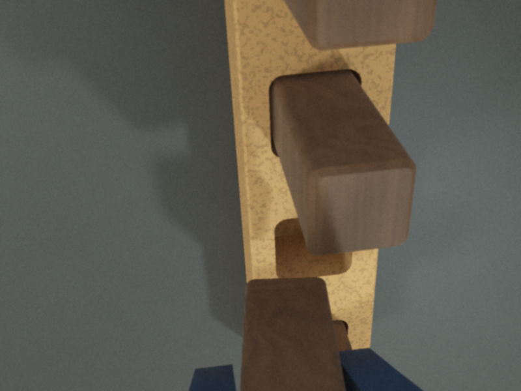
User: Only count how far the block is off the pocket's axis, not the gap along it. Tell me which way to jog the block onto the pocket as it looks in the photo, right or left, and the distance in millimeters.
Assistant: Right, 8.9 millimeters
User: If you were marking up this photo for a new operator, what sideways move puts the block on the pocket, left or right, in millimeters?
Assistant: Right, 8.9 mm
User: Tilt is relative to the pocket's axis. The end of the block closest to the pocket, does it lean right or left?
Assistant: It leans right.
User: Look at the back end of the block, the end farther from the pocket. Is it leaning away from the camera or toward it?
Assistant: Toward it
